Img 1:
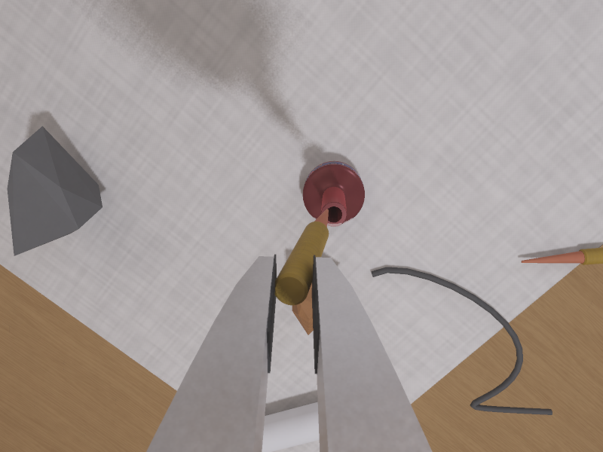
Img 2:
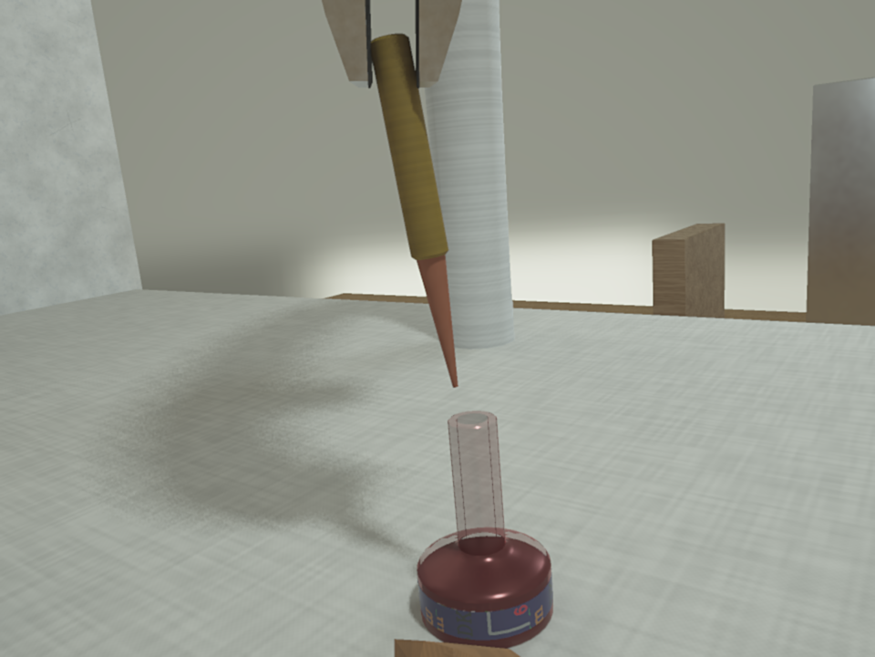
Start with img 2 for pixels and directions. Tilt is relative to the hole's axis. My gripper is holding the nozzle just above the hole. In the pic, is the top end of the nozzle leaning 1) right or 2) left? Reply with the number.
2

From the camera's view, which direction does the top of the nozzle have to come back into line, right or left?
Right

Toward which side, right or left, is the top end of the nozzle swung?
left

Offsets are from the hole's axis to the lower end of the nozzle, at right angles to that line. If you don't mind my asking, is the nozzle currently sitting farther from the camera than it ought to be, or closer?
farther

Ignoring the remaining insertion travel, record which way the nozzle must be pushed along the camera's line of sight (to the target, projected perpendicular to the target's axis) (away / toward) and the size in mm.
Toward, 5 mm

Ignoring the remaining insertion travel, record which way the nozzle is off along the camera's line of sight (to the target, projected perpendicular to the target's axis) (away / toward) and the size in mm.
Away, 5 mm

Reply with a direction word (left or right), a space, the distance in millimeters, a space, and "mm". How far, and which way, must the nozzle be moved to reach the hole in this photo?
right 5 mm
